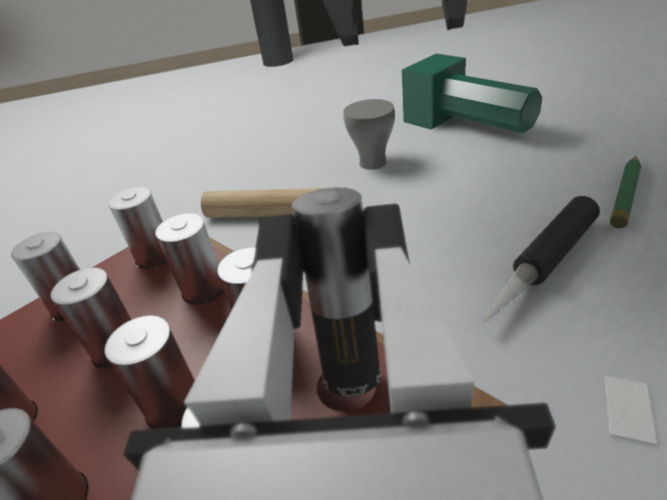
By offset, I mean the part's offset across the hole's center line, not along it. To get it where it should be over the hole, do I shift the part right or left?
left
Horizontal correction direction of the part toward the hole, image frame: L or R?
L
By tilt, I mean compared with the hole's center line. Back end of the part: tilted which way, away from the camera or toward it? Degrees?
Away from the camera, 10°
